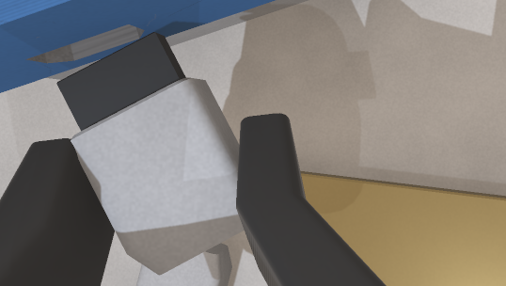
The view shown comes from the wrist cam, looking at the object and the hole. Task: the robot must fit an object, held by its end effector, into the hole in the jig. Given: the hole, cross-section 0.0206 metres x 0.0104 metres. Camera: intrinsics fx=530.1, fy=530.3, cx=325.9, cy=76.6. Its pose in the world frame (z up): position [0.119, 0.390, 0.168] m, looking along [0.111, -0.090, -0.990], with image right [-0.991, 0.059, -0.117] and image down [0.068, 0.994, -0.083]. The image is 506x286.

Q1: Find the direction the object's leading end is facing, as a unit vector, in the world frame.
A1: [0.41, -0.91, 0.10]

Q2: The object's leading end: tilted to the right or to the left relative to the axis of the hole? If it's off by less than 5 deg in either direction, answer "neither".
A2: Left

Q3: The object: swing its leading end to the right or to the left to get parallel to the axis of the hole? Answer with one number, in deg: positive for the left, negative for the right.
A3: -12

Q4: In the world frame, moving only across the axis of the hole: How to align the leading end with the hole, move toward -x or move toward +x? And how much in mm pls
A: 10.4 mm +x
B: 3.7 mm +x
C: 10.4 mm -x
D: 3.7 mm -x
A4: B

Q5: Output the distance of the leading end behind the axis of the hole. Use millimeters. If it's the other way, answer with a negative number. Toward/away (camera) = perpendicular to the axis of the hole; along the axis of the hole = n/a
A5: -1.7

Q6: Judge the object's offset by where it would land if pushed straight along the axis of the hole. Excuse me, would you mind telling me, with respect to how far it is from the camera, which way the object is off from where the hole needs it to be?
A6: Too near the camera

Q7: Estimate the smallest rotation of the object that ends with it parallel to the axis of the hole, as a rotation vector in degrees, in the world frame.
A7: [6, 1, -10]

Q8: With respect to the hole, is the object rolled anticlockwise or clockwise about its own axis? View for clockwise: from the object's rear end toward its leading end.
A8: Clockwise
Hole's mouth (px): (92, 46)
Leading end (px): (115, 58)
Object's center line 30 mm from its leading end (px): (188, 199)
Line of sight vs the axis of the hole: 74 deg
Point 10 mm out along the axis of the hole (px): (105, 96)
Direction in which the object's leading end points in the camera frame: [-0.47, -0.88, 0.03]
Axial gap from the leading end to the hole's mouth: 3.7 mm
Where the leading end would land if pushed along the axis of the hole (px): (110, 39)
